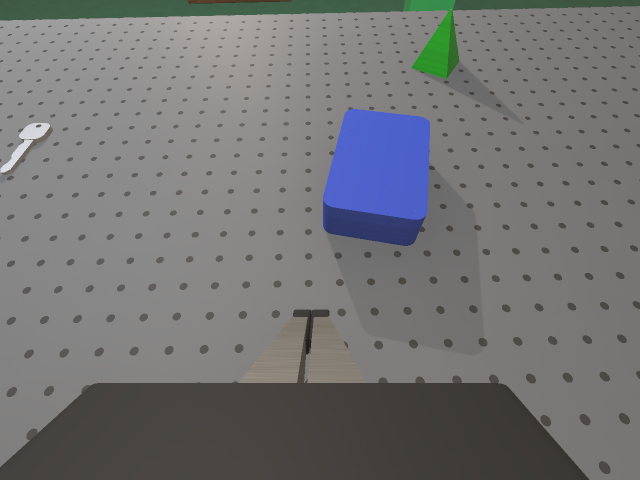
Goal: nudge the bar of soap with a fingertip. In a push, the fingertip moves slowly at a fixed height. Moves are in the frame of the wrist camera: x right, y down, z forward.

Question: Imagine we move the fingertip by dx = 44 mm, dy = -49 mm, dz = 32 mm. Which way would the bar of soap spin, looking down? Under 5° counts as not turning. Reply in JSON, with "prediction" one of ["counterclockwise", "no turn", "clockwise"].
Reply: {"prediction": "counterclockwise"}

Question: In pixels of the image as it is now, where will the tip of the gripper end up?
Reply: (390, 215)

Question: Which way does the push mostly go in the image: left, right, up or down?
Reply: up
